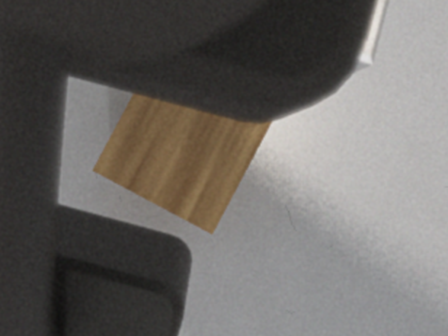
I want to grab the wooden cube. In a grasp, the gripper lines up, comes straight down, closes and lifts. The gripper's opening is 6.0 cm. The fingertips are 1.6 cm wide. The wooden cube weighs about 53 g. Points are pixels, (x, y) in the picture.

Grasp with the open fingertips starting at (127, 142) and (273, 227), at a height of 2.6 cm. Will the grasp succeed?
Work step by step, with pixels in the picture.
Way in: a finger hits the wooden cube at (109, 160).
Answer: No.
